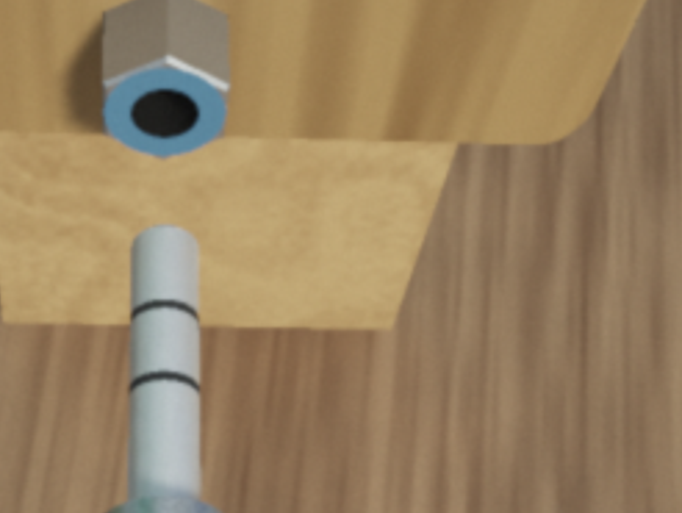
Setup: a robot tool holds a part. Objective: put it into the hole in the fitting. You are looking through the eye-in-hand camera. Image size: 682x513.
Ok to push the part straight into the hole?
Yes. It's lined up and straight, so slide it straight in.
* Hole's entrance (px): (164, 113)
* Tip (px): (164, 239)
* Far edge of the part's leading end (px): (164, 253)
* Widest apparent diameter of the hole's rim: 69 px
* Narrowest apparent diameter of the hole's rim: 49 px
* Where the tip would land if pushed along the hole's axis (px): (163, 114)
